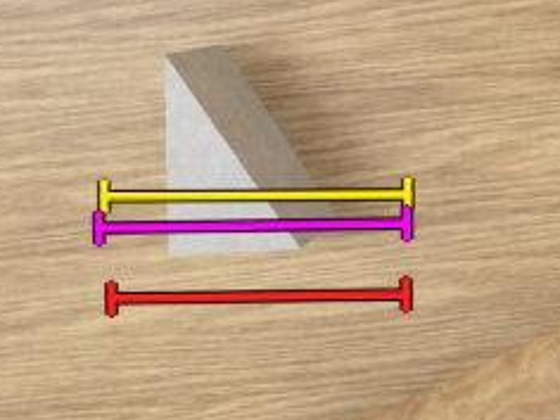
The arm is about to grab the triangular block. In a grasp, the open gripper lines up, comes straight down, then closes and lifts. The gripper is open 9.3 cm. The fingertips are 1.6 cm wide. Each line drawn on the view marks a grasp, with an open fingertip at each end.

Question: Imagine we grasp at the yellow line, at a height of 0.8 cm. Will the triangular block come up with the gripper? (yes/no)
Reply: yes
